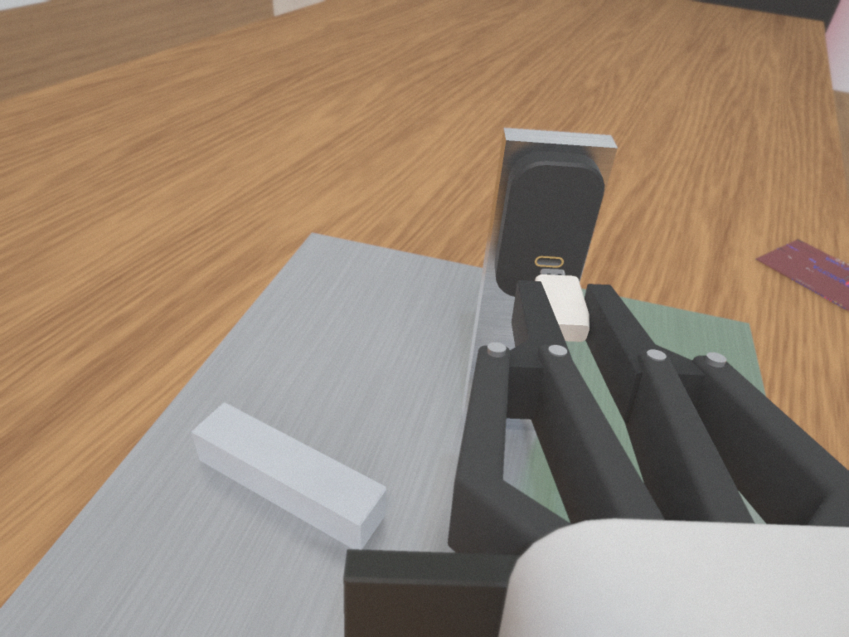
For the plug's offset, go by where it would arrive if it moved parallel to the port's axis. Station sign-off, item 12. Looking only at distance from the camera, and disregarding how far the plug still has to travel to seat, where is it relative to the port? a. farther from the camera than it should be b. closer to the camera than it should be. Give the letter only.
b

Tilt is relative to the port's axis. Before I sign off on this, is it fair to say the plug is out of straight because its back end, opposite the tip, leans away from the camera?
Yes
